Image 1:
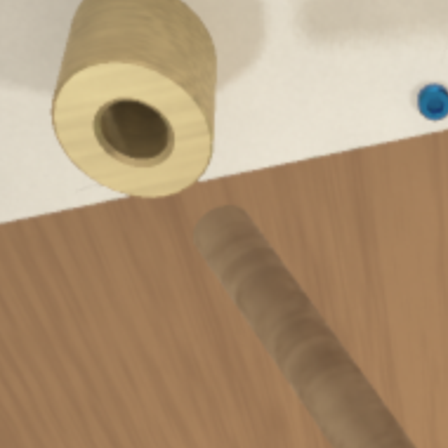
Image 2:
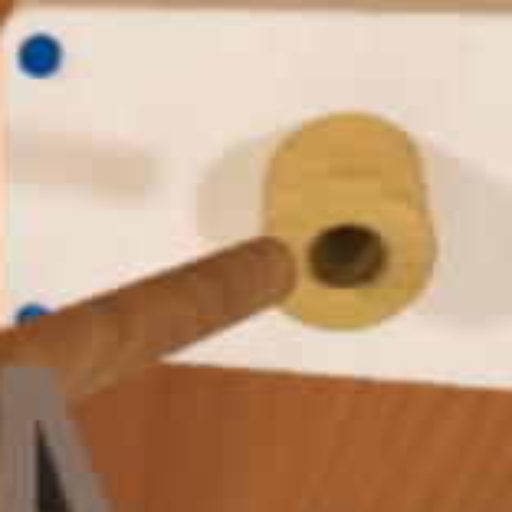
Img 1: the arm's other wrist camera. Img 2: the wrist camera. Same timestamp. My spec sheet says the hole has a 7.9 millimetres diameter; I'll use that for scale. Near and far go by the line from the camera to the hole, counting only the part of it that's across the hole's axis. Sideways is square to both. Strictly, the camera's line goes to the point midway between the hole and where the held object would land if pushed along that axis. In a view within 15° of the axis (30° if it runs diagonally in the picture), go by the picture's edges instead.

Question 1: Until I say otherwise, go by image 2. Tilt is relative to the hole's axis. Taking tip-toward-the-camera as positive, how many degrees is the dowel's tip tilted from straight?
-18.5 degrees

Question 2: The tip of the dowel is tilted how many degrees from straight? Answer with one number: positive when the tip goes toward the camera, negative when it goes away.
-18.5°

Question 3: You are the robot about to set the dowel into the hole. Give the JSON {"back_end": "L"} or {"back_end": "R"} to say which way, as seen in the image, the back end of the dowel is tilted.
{"back_end": "L"}

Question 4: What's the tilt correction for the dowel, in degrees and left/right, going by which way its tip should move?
20.2° left

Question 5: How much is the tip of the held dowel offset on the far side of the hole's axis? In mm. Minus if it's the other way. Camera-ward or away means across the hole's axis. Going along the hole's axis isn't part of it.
-7
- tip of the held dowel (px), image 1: [219, 225]
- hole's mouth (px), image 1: [134, 133]
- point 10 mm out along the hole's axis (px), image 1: [128, 179]
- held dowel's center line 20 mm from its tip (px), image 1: [299, 341]
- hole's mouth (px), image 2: [345, 260]
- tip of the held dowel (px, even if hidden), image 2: [267, 271]
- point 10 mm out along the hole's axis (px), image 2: [348, 303]
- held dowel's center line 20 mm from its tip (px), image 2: [182, 306]
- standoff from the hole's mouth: 15 mm
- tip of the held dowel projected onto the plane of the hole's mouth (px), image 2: [269, 210]
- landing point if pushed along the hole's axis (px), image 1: [221, 158]

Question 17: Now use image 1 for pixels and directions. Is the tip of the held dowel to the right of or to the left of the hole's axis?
right
